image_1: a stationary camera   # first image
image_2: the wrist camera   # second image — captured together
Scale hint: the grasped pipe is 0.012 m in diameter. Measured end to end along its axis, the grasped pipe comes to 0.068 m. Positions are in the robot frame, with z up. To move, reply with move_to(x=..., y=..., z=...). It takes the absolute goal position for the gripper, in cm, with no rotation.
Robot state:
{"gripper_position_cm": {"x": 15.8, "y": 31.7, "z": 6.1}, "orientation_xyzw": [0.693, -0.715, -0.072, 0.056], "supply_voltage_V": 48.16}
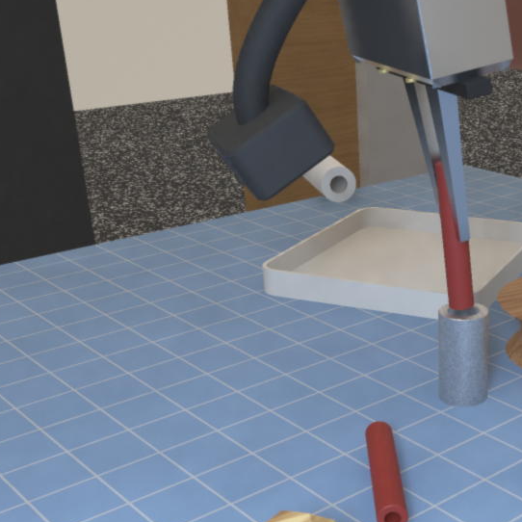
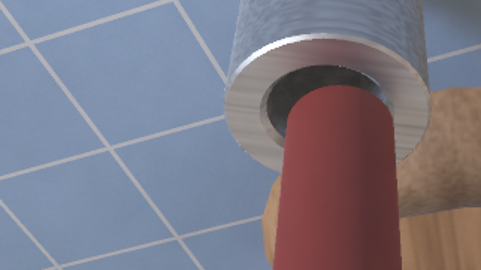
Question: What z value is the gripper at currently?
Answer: 6.1 cm
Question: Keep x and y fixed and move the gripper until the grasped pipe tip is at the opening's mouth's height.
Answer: move_to(x=15.8, y=31.7, z=5.9)
